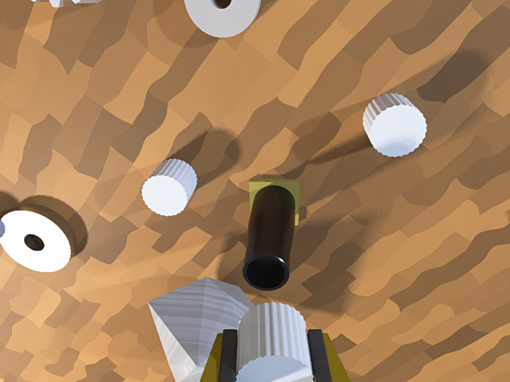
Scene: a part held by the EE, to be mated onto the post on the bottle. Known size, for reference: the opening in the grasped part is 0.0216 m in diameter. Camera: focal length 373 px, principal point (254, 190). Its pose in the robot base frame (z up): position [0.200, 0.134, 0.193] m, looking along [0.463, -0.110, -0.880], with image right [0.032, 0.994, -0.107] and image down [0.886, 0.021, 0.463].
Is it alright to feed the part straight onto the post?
Not yet. Tilt the part's back end 6° left, pivoting on its leading end. Shift the part 5 mm left and 2 mm towards the camera. Then guide it straight on.
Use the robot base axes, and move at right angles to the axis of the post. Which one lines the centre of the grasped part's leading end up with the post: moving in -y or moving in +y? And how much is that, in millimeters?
-y, 5 mm
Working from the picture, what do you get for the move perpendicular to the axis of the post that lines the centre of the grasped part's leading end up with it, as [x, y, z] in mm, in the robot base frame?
[-2.0, -4.6, 0.0]
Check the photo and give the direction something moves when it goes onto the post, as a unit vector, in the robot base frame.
[0.00, 0.00, -1.00]
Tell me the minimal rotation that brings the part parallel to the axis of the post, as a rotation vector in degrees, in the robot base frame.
[6, 0, 0]
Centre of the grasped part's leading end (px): (271, 327)
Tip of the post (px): (265, 273)
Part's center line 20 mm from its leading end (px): (274, 375)
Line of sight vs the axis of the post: 40°
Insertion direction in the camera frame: [0.11, -0.46, 0.88]
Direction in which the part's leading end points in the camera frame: [0.00, -0.46, 0.89]
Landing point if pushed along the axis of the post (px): (276, 277)
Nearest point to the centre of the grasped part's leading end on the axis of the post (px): (259, 322)
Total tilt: 6°
